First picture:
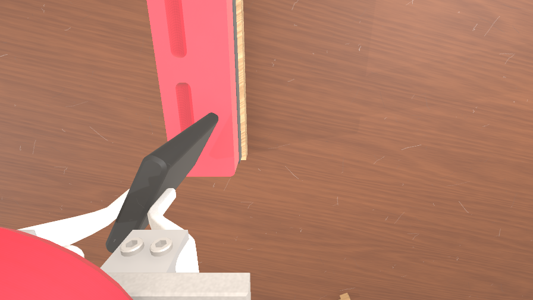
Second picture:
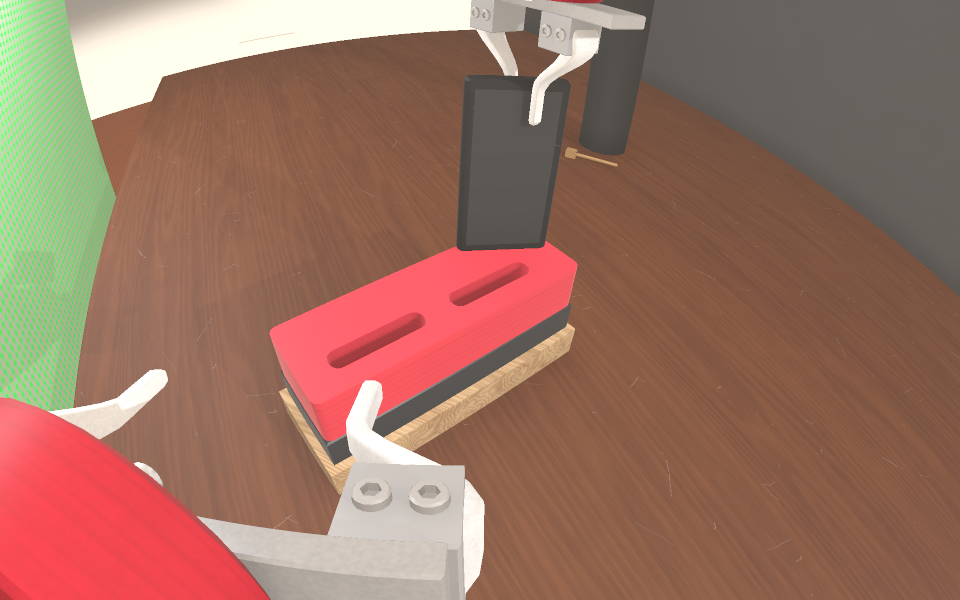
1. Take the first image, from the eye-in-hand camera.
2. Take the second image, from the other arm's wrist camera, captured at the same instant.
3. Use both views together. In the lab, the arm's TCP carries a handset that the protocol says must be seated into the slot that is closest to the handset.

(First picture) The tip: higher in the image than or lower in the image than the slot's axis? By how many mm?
18.6 mm lower
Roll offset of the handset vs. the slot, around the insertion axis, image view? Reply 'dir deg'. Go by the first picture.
cw 31
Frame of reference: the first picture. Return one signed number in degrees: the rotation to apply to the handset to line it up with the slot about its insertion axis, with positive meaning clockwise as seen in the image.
-31
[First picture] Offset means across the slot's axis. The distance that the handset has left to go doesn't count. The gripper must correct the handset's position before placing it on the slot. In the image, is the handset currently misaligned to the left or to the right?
To the right
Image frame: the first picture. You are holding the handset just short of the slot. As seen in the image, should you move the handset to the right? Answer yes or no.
No
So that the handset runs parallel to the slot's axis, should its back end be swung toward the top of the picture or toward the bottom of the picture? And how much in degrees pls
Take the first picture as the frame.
0 degrees
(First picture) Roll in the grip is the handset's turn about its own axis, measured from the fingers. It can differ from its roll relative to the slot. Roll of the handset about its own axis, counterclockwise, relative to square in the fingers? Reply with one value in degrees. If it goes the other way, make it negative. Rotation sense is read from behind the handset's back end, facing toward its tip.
-31
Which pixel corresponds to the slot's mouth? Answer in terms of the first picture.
x=186, y=116
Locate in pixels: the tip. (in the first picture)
x=201, y=140
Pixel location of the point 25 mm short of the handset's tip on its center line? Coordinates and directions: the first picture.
x=191, y=150
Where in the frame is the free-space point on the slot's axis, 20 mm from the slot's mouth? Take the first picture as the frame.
x=177, y=121
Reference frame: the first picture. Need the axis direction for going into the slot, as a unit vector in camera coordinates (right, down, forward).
[0.00, -0.32, 0.95]
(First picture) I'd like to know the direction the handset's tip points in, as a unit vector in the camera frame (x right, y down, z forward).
[0.00, -0.32, 0.95]
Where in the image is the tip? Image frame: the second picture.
x=500, y=246
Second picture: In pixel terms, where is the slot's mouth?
x=490, y=282
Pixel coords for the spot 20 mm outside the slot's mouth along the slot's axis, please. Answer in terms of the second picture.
x=493, y=254
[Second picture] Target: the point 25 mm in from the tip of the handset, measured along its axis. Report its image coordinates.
x=504, y=210
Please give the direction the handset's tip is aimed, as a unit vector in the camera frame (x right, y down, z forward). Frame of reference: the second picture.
[-0.06, 0.74, 0.67]
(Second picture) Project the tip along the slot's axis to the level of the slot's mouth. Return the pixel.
x=499, y=259
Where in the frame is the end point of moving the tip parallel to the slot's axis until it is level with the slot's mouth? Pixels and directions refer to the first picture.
x=204, y=137
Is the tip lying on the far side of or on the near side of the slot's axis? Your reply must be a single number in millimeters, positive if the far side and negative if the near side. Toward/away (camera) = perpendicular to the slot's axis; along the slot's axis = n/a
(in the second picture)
+22.9
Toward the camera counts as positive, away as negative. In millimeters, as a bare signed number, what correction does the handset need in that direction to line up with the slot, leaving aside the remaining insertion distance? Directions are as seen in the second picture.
22.9
